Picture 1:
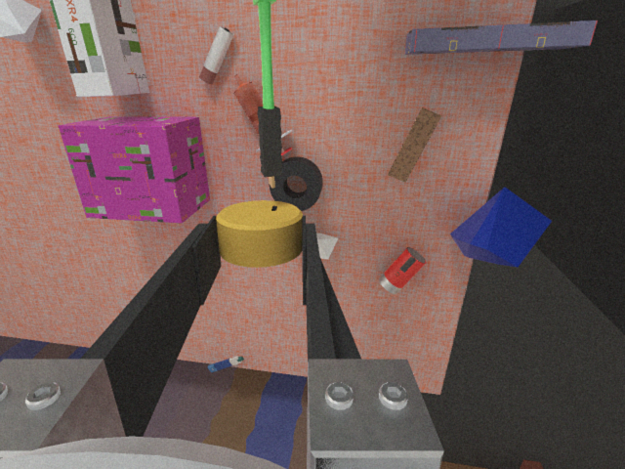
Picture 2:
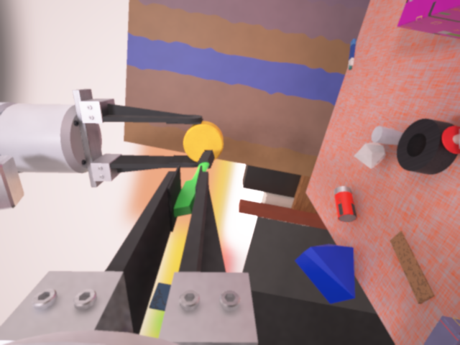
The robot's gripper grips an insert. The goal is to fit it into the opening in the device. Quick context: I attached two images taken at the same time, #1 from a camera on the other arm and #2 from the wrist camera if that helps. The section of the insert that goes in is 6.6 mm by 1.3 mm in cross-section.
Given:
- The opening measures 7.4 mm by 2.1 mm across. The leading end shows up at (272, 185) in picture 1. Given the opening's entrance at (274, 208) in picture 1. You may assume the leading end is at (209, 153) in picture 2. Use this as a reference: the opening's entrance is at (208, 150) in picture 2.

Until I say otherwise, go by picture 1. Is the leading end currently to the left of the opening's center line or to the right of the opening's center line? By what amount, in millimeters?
left, 0.7 mm
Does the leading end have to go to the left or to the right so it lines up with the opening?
right
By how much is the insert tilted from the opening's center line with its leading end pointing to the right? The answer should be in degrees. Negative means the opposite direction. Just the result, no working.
1
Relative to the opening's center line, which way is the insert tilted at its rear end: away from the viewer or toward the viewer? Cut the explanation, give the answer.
toward
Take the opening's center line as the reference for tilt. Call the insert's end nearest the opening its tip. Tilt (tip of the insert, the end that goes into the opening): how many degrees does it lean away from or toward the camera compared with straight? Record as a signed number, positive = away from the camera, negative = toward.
5°
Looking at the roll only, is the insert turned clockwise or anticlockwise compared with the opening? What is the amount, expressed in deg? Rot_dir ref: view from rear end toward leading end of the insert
Hard to tell from this view: probably between 10° clockwise and 19° anticlockwise. A closer look or another angle would help.
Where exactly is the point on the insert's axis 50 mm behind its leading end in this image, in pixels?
(266, 44)
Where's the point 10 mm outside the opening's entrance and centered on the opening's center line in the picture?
(273, 184)
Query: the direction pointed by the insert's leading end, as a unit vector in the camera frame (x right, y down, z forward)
[0.00, 0.89, 0.45]
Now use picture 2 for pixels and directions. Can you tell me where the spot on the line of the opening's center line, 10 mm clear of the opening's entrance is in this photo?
(207, 154)
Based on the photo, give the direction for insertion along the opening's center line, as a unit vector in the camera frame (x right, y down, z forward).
[0.00, -0.36, 0.93]
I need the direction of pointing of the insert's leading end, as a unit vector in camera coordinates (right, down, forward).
[0.10, -0.35, 0.93]
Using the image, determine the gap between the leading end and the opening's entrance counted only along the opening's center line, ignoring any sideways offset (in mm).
9.1 mm
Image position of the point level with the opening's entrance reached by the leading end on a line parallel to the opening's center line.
(210, 150)
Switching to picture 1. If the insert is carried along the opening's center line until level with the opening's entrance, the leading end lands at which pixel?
(272, 207)
